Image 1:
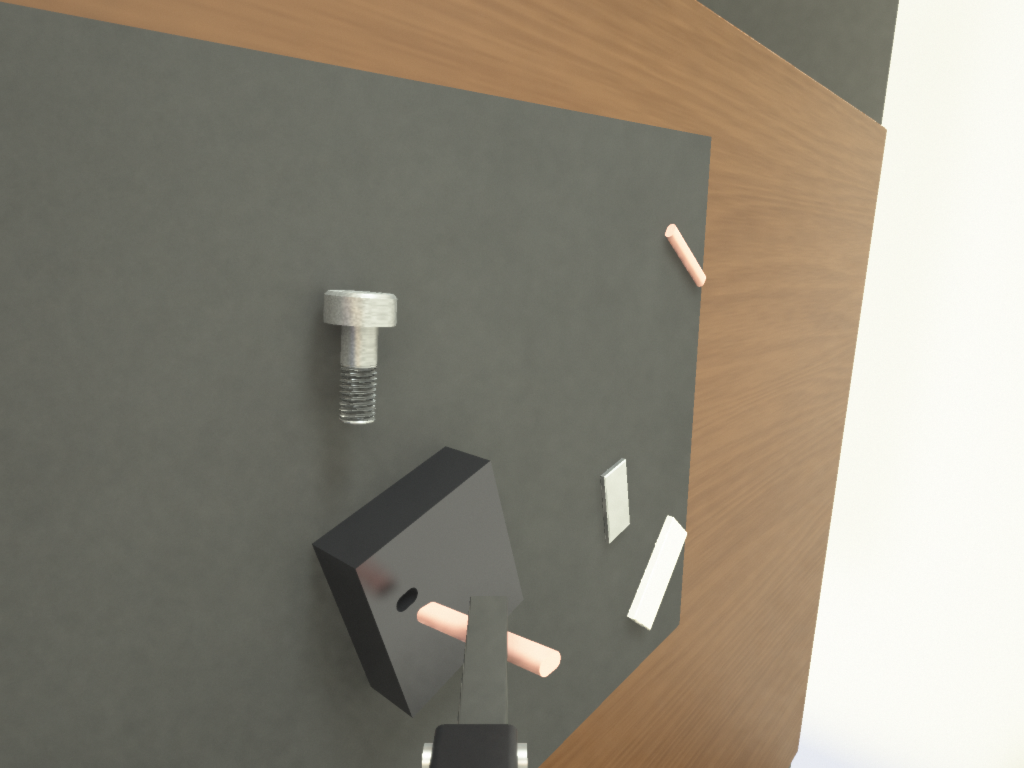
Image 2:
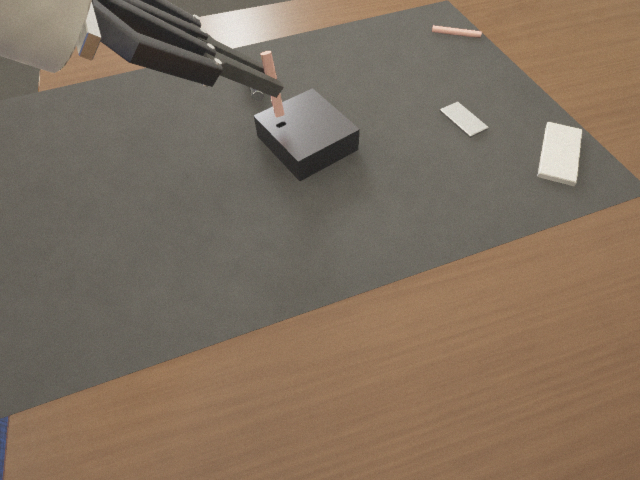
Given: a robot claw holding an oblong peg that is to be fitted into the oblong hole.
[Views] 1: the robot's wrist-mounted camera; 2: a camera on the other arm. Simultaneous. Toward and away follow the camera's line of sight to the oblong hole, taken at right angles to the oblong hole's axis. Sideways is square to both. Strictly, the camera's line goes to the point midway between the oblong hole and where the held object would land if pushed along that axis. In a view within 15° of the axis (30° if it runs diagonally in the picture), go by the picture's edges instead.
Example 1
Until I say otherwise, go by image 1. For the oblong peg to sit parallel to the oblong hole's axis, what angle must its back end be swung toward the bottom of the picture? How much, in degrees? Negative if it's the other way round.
4

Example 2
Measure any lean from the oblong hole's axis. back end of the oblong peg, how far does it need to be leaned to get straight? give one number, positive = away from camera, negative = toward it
+9°

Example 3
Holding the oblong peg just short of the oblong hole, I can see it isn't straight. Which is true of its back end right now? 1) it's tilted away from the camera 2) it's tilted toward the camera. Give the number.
2

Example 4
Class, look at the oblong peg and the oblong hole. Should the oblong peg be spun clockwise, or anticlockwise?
anticlockwise
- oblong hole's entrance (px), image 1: (407, 599)
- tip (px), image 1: (427, 612)
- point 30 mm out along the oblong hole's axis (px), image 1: (482, 642)
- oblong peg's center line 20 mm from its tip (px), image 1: (474, 632)
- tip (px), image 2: (279, 115)
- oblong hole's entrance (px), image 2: (281, 124)
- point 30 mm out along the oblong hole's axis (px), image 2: (277, 90)
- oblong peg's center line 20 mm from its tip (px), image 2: (274, 89)
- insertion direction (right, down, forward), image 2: [0.02, 0.57, 0.82]
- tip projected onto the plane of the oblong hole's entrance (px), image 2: (280, 124)
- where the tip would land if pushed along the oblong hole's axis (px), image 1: (406, 600)

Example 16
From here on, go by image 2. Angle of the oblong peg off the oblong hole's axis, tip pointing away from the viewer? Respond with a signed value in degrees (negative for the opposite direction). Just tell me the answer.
-9

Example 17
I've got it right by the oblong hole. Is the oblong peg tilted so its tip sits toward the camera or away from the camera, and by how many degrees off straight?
Tip toward the camera, 9°
